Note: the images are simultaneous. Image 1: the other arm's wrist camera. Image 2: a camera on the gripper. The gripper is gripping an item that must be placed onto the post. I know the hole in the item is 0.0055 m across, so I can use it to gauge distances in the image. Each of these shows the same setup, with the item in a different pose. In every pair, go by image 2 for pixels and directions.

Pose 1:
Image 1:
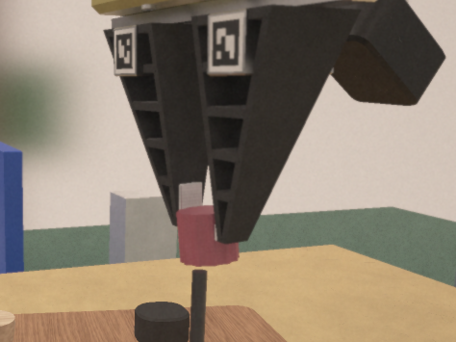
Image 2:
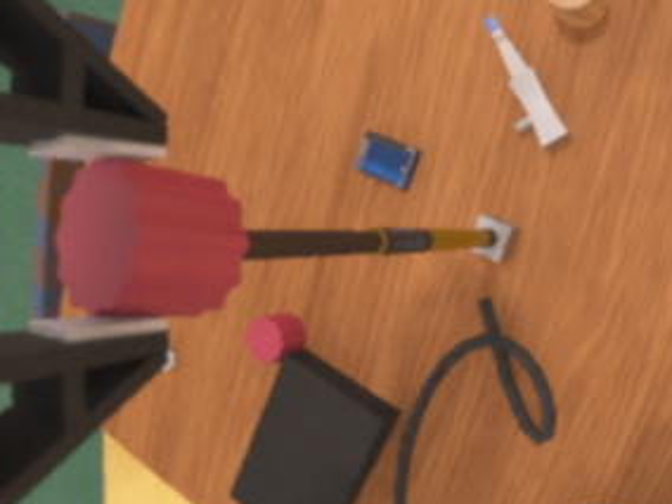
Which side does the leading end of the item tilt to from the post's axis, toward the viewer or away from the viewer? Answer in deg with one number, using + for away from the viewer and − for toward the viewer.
-4
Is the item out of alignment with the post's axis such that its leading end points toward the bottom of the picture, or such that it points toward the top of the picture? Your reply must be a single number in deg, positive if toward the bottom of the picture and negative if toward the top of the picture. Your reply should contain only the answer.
5
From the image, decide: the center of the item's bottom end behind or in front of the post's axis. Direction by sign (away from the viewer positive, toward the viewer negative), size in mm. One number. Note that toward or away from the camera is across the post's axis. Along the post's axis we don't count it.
-4.0
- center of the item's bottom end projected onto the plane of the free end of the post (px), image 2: [215, 245]

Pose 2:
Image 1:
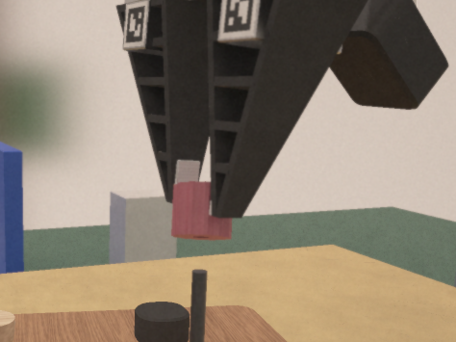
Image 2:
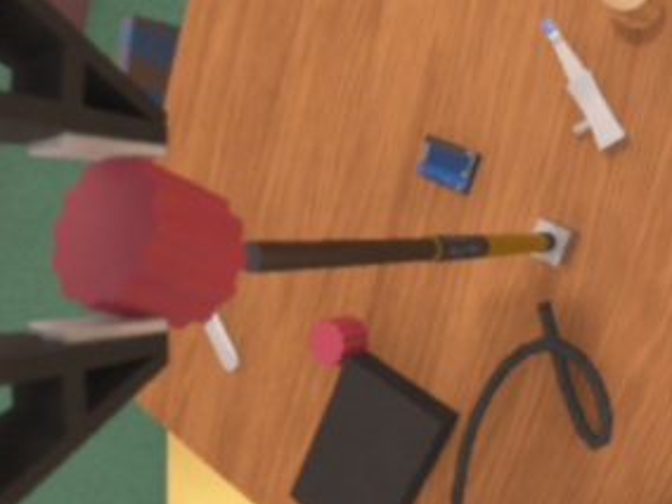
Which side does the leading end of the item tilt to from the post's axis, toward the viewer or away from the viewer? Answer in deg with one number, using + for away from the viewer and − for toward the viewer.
11
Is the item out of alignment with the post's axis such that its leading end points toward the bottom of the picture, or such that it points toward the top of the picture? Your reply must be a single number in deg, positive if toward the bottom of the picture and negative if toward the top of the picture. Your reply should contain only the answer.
14
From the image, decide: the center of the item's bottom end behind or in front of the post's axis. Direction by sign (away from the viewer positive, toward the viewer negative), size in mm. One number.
0.0
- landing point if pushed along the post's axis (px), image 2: [250, 257]

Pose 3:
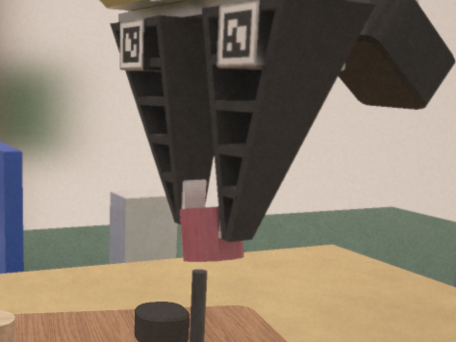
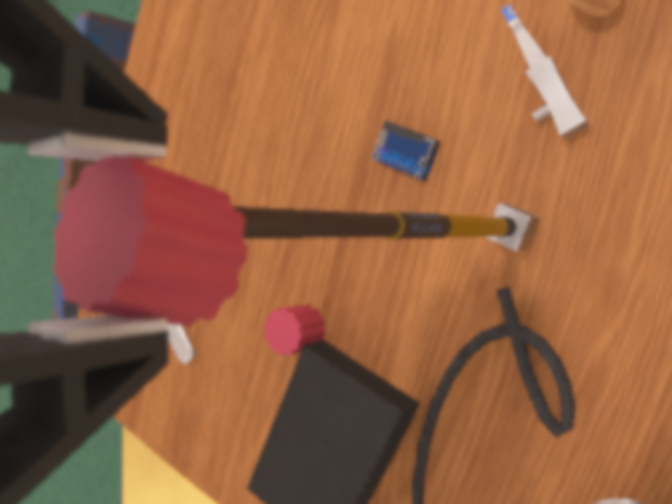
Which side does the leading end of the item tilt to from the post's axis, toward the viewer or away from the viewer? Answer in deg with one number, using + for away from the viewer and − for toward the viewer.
0
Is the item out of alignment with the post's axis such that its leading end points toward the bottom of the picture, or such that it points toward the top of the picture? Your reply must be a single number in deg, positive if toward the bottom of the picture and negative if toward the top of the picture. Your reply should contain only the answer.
12
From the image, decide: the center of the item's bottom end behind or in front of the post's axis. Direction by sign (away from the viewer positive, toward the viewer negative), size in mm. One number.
-2.0
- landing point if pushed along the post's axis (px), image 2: [221, 255]

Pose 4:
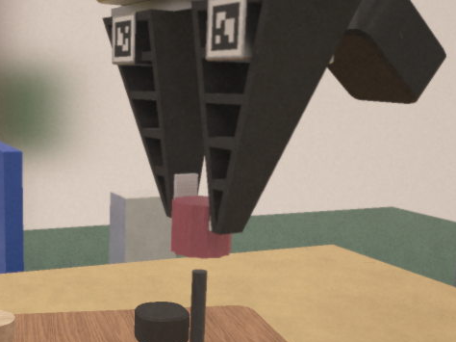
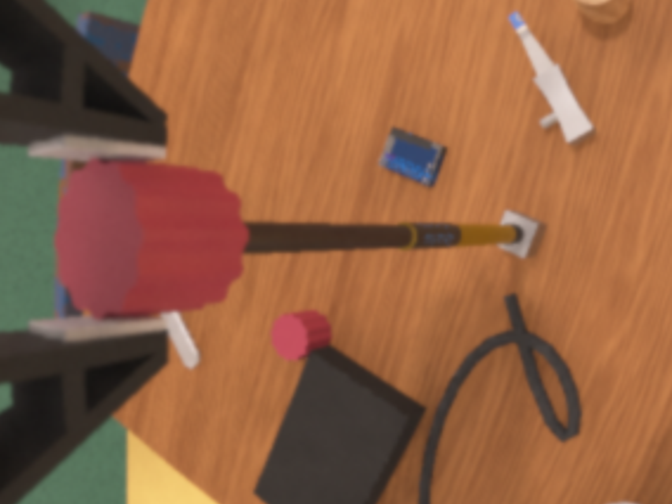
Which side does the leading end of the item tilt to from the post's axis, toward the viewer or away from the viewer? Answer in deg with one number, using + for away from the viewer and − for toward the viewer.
0
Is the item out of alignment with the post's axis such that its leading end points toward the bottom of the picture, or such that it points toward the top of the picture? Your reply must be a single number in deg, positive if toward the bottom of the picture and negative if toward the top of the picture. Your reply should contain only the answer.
0
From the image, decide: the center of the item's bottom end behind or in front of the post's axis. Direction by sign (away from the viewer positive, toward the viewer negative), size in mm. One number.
0.0
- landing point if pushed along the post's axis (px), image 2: [230, 238]

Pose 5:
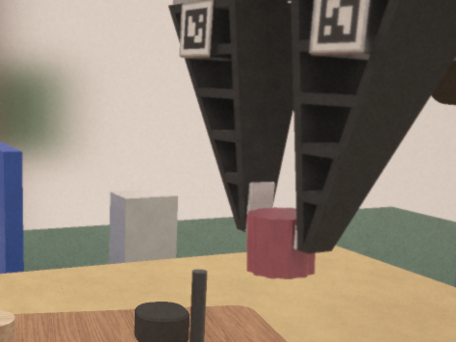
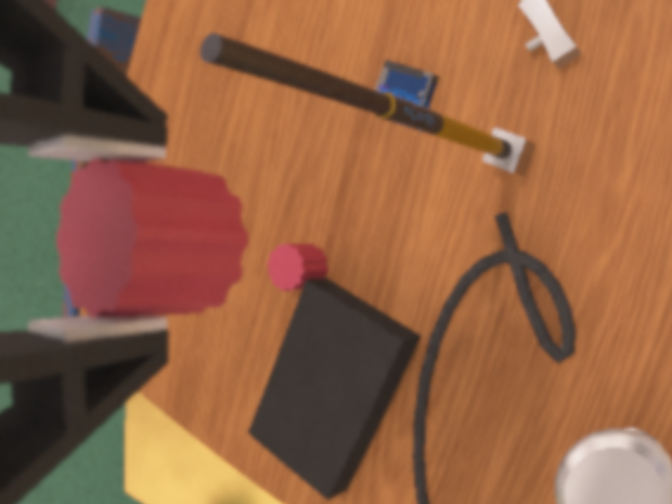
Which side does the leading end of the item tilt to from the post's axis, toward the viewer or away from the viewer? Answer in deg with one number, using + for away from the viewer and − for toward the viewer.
-2
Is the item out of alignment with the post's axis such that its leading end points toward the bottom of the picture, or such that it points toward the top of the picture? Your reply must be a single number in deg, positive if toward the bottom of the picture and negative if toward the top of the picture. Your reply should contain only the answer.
1
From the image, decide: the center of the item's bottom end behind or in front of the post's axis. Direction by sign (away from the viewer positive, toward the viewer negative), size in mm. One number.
-14.4
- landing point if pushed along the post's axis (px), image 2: [237, 242]

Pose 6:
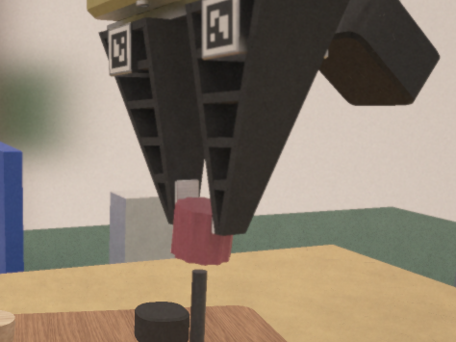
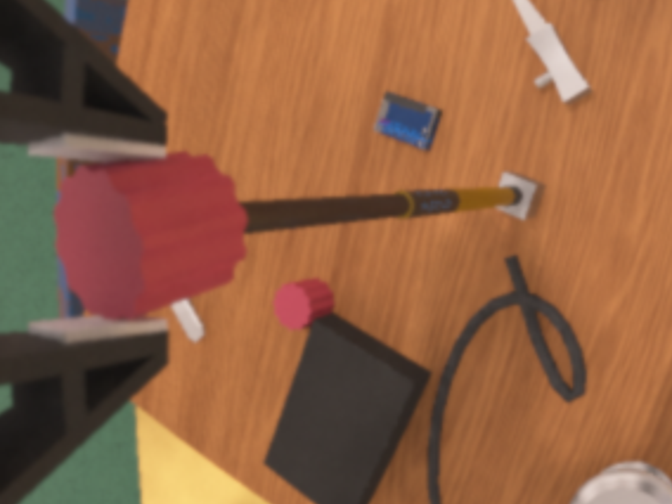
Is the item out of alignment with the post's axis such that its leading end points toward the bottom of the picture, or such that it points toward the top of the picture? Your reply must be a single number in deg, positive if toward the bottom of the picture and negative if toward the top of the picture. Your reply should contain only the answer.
-7
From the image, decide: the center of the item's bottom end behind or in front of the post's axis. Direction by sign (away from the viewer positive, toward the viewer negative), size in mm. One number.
0.0
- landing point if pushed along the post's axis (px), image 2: [224, 219]
